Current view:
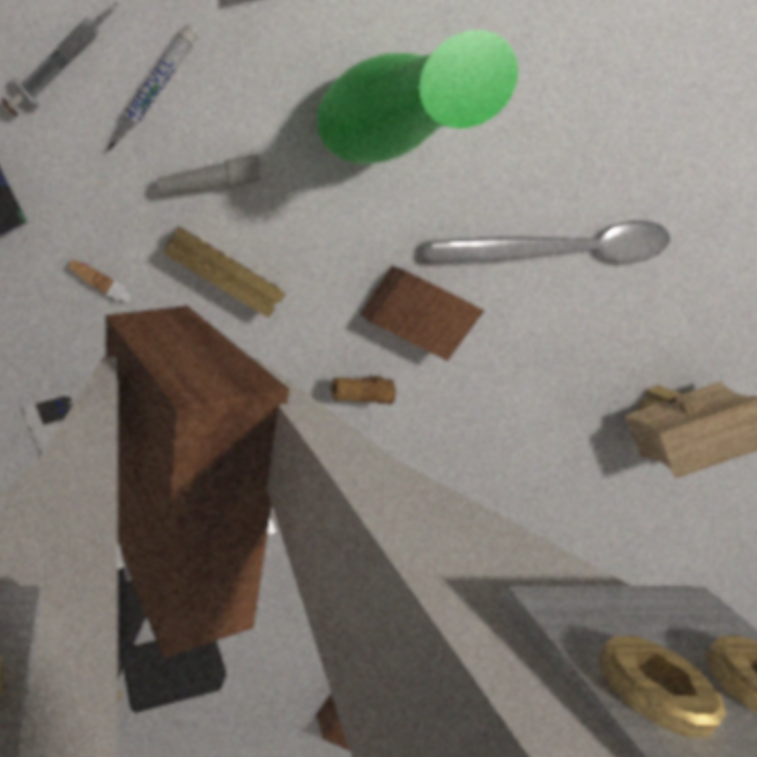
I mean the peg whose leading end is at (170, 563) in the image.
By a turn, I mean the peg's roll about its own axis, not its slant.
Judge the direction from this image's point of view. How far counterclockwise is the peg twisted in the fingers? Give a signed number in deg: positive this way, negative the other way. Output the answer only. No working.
18
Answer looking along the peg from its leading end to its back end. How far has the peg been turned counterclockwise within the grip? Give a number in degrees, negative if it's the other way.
-18
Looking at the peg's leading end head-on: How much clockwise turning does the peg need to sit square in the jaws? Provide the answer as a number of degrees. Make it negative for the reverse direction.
-18
